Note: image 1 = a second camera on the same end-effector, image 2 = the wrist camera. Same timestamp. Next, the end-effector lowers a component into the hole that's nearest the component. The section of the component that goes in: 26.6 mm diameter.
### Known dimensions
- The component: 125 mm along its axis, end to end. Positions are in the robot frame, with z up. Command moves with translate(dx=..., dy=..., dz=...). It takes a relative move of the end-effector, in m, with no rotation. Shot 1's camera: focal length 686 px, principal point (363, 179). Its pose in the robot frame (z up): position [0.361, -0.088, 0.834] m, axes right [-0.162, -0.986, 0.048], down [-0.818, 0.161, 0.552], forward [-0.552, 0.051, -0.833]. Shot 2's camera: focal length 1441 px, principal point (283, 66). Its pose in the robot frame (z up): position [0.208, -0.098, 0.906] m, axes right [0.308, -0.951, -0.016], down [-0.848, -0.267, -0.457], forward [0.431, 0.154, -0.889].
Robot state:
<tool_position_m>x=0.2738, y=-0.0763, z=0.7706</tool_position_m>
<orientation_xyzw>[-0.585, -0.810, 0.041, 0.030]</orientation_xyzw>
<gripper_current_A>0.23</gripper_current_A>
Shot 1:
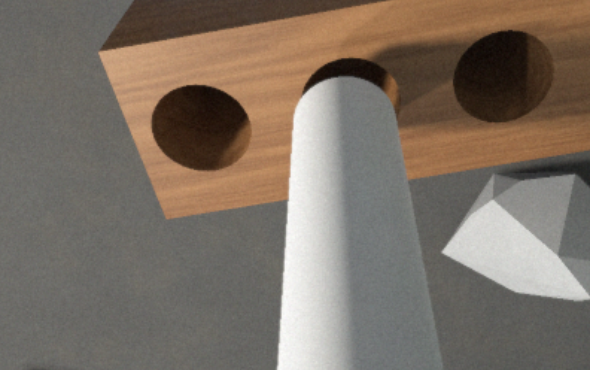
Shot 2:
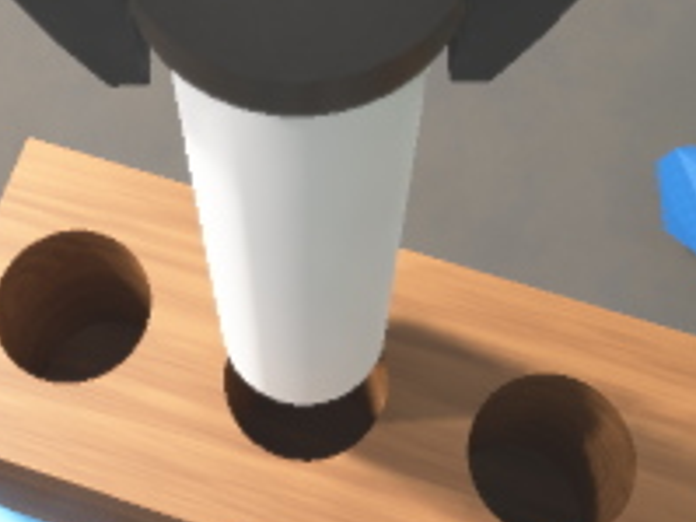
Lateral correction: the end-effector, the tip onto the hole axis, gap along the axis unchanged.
translate(dx=-0.0041, dy=-0.0015, dz=0.0000)
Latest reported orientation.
[-0.585, -0.810, 0.041, 0.030]
